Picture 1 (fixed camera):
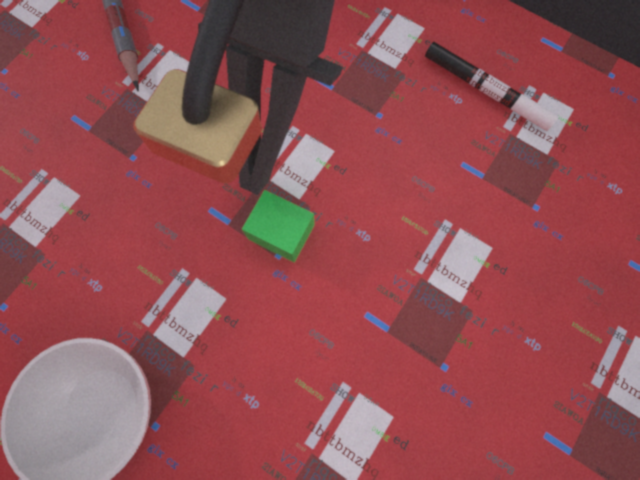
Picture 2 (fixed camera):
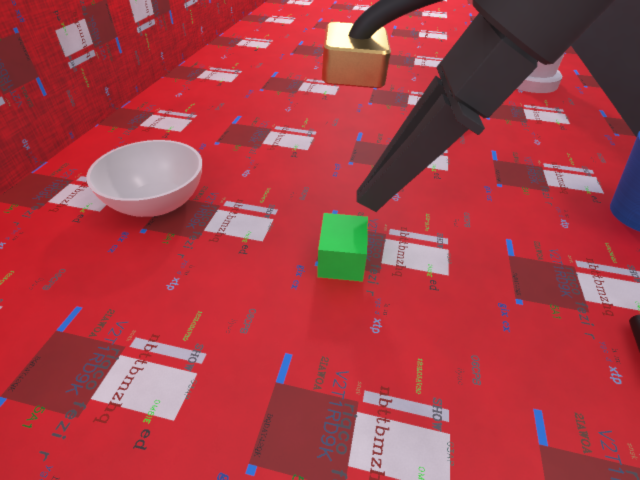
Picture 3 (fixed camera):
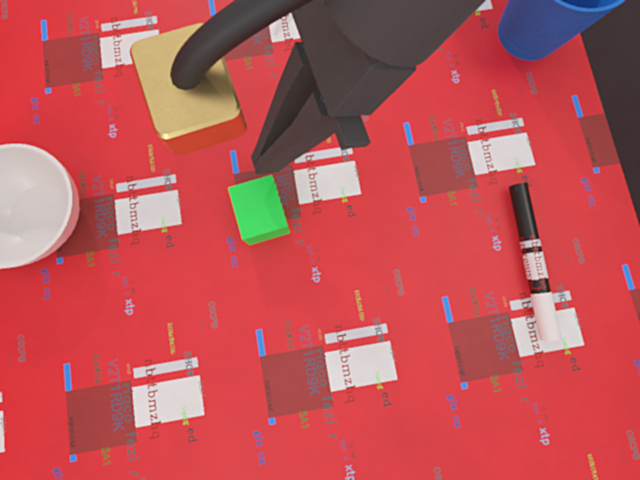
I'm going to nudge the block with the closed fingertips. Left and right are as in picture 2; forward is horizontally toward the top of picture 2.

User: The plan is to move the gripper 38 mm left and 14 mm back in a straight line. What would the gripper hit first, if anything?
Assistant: Nothing
